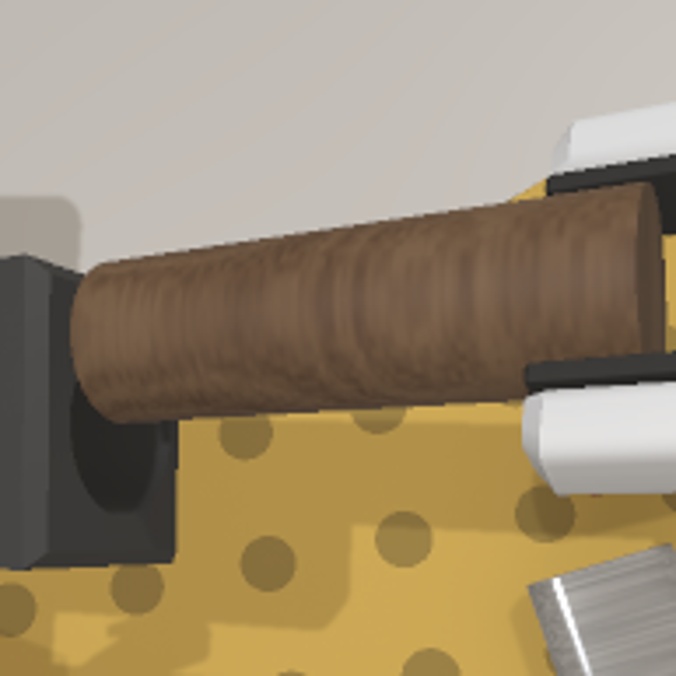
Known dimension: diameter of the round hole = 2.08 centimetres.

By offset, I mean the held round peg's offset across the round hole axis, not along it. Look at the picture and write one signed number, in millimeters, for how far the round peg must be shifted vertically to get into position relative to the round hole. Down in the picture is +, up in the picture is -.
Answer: +10.1 mm
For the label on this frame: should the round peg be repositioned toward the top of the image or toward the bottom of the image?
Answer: Bottom
